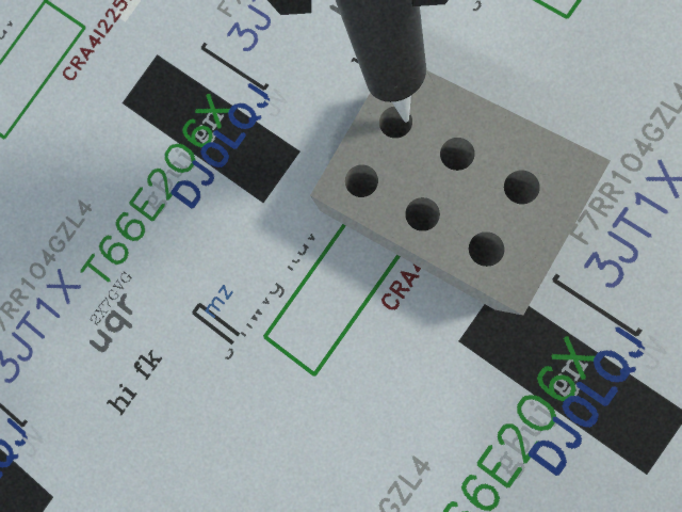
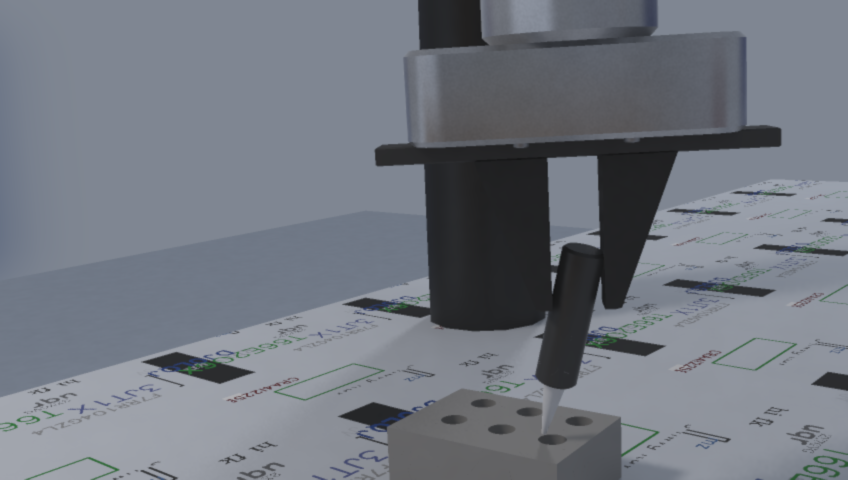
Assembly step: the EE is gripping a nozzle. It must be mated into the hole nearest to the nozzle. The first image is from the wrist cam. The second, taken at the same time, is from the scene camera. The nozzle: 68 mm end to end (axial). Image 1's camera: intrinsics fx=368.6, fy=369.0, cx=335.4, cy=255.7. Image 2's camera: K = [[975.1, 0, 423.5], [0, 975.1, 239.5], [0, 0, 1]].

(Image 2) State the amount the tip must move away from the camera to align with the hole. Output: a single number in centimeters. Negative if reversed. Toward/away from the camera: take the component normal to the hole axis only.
0.0
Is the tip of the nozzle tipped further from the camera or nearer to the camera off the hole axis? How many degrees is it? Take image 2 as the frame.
Further, 5°
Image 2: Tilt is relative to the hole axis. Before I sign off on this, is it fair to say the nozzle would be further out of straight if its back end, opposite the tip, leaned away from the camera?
No
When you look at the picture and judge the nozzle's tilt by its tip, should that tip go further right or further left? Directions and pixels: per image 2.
The tip should go further right.
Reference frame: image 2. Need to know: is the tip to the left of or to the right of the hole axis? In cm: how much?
Left, 0.3 cm
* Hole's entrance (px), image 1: [395, 122]
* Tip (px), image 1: [406, 119]
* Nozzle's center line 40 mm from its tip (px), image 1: [380, 12]
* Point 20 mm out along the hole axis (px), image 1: [401, 86]
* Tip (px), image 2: [543, 433]
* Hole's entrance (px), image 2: [552, 439]
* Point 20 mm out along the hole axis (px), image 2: [551, 384]
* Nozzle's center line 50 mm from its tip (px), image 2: [573, 300]
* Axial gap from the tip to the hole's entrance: 0.2 cm
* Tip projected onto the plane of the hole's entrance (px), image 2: [544, 439]
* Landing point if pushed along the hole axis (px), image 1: [405, 122]
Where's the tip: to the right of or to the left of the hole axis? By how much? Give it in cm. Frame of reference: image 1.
Right, 0.3 cm
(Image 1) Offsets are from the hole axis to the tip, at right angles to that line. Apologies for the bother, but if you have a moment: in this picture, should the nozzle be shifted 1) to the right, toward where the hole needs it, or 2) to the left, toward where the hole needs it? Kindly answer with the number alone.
2
